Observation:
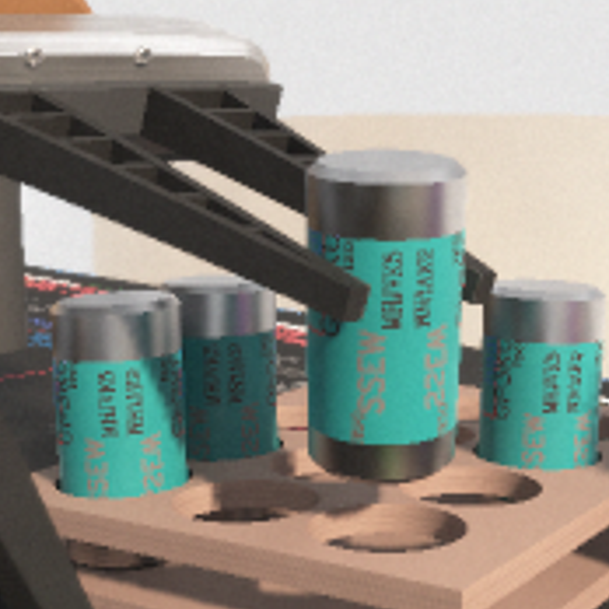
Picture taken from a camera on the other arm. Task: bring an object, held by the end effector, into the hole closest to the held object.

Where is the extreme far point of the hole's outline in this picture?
(387, 503)
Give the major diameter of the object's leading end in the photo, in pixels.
127 px
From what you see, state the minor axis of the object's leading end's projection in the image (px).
50 px
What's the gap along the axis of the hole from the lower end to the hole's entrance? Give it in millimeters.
13.8 mm
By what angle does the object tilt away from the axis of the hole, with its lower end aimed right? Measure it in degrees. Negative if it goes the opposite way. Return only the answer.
0
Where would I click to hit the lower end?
(381, 458)
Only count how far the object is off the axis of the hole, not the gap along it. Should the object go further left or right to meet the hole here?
right
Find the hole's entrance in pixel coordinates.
(387, 526)
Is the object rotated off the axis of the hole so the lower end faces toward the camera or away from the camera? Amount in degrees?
Away, 9°
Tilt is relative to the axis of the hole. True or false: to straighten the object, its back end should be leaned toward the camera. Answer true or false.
false
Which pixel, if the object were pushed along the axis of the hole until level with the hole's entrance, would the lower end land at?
(381, 518)
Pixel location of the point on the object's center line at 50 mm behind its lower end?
(385, 232)
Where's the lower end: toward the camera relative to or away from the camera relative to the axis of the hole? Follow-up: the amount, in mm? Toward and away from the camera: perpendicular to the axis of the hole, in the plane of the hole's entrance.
Unclear from this view: probably between 3.0 mm away and 14.0 mm away. I'd look again from closer, or from another side.
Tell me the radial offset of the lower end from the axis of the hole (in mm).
5.6 mm
